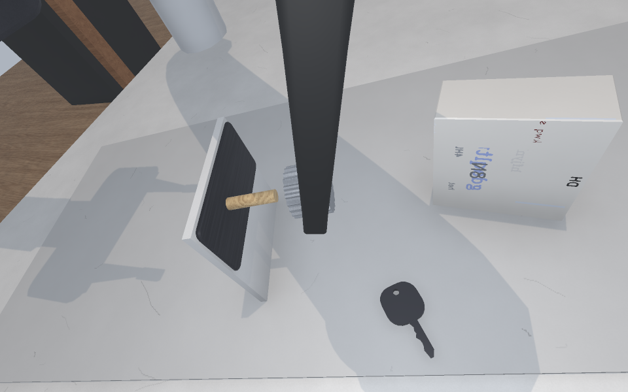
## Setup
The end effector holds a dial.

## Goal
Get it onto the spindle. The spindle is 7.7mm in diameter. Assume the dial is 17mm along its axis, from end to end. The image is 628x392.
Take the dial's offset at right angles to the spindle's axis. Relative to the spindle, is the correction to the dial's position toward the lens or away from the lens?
Away from the lens

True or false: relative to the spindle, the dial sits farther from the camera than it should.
False
